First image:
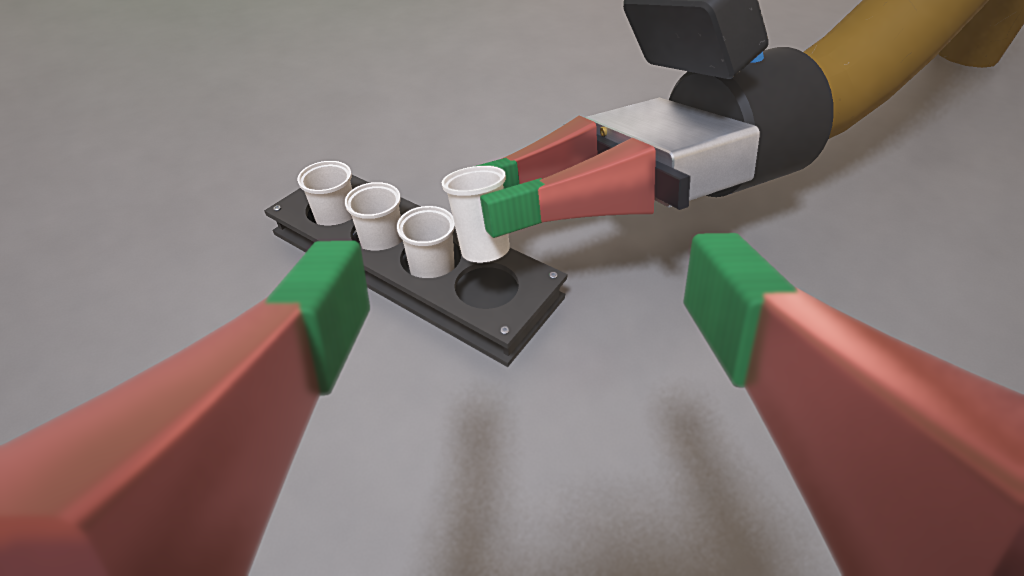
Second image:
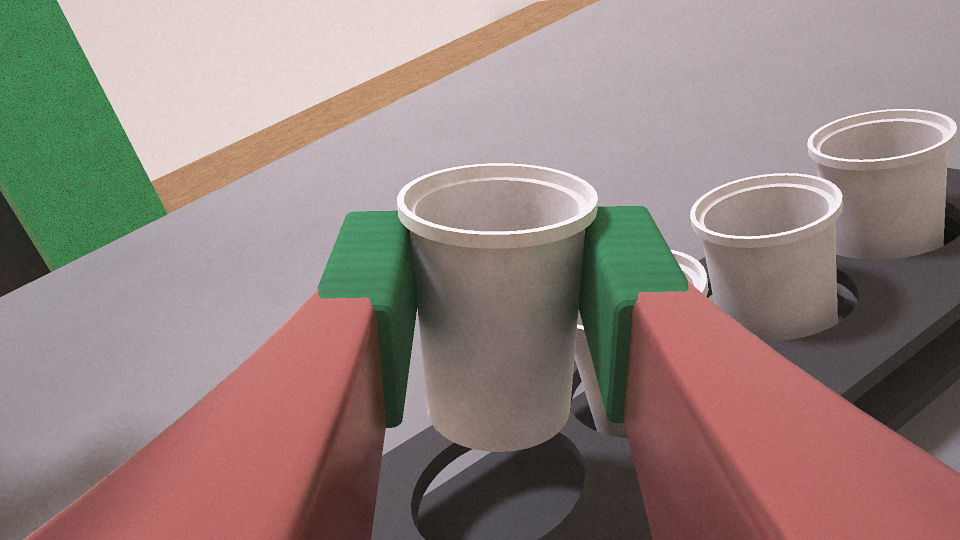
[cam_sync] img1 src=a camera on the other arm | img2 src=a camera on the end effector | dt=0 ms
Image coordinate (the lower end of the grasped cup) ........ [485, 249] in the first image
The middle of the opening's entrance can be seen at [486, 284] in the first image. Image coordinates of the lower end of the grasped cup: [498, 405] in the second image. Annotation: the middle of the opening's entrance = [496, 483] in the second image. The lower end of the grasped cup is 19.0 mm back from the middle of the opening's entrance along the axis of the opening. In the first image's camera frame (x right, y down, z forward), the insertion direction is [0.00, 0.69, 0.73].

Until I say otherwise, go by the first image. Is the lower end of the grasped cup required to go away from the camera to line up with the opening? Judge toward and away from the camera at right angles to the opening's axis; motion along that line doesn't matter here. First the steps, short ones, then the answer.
The first image: lower end at [485, 249], opening at [486, 284]
The second image: lower end at [498, 405], opening at [496, 483]
Let g be the gap along the axis, d the offset away from the first image's camera, and s the offset to the right in the first image
s ≈ 0.2 mm
In the first image it looks 17.4 mm out along the axis: 0.69 g + 0.72 d = 17.4
In the second image it looks 11.9 mm out along the axis: 0.75 g - 0.36 d - 0.56 s = 11.9
Solving: g = 18.9 mm, d = 6.0 mm
=> No
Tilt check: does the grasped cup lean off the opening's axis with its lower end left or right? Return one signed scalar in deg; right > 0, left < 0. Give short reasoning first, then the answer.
Lower end at [485, 249]
30 mm back along its center line: [476, 194]
If it were straight, that would be at [483, 201]
The difference has a component of 7.0 px left
At about 2.16 px/mm, that's 7.0 / 2.16 = 3.2 mm
Its upper end leans asin(3.2 / 30) = 6° that way, so its lower end points right
=> +6
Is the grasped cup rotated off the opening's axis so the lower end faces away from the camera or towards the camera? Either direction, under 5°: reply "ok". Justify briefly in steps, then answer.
If it were straight, the grasped cup would be seen about 47° from end-on
It's seen about 61° from end-on
Its upper end leans 61 - 47 = 14° away from the camera, so its lower end points towards the camera
=> Towards
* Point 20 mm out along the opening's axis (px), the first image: [485, 256]
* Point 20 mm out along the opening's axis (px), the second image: [466, 399]
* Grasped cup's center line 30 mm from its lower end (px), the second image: [497, 244]
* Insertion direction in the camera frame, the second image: [0.27, 0.85, 0.45]
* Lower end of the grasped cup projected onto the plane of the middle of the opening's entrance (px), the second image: [525, 486]
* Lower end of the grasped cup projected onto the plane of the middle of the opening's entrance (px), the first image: [486, 276]
